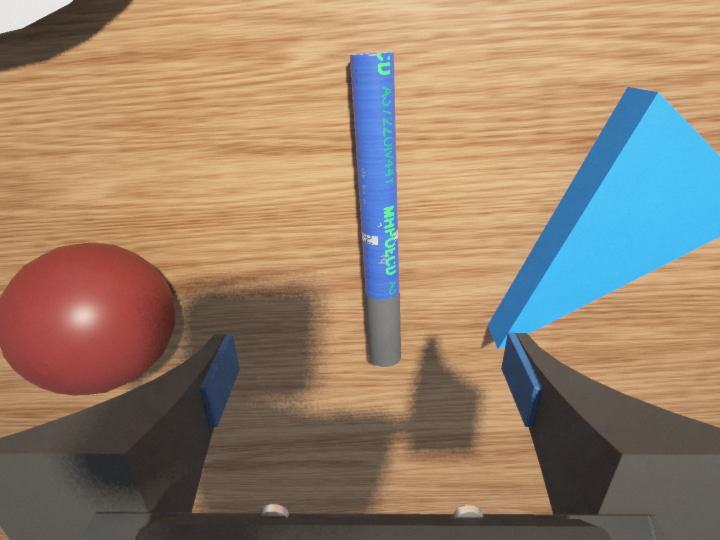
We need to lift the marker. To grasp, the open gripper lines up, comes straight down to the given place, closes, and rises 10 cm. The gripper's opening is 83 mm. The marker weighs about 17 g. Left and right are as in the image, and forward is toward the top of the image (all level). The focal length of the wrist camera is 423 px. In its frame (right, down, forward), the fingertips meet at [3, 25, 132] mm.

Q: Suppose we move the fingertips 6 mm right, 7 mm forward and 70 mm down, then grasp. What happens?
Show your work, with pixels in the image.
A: Open fingertips: [290, 240] and [476, 238]
Their height above the table: 6 mm
Way in: clear.
The fingers overlap it by 10 mm from their tips.
Width at the pads: 15 mm
Once gripped, the pads press on it head-on.
Weight: about 17 g
Center of mass: [379, 232], 4 mm horizontally from the middle of where it's gripped
The pads can hold that.
Answer: It's held firmly, and lifts cleanly.
